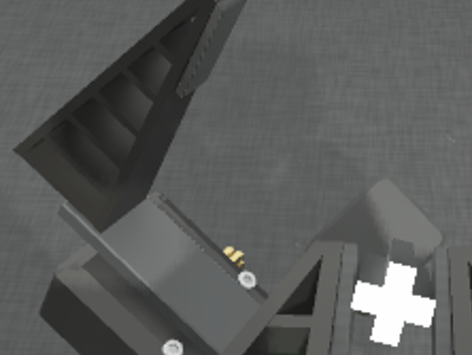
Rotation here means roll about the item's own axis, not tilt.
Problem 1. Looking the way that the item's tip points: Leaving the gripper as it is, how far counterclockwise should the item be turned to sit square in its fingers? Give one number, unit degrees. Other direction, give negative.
12
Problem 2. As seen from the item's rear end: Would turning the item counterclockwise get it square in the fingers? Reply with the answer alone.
Yes
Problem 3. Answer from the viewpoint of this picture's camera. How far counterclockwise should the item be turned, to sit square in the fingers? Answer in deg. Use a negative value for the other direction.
12
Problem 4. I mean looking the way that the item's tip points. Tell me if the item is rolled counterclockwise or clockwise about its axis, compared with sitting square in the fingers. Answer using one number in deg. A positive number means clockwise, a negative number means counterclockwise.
12
